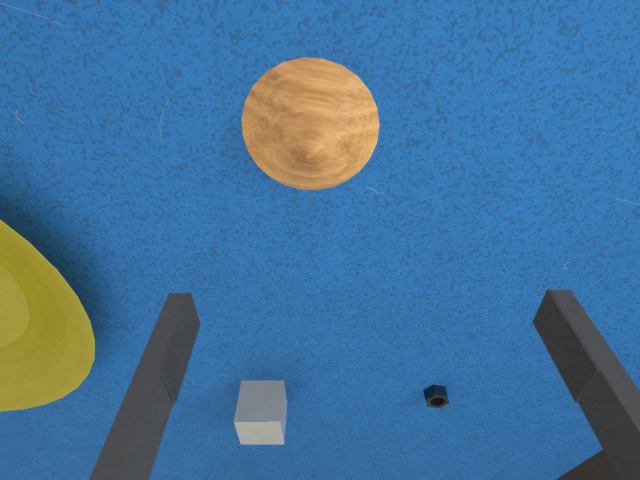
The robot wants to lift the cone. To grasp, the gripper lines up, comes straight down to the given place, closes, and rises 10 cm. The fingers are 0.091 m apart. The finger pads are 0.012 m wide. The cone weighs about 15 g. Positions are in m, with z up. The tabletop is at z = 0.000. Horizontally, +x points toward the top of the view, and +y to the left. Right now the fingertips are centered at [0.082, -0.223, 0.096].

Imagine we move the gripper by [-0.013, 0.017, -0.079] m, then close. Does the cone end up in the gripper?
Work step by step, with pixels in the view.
Open fingertips: [207, 197] and [413, 194]
Their height above the table: 0.018 m
Way in: clear.
Between the pads: nothing. They close 0.006 m short of it.
Answer: No

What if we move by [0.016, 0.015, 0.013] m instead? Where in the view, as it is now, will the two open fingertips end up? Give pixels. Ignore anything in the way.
[98, 301] and [519, 297]

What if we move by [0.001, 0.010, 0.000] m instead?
[157, 305] and [502, 302]
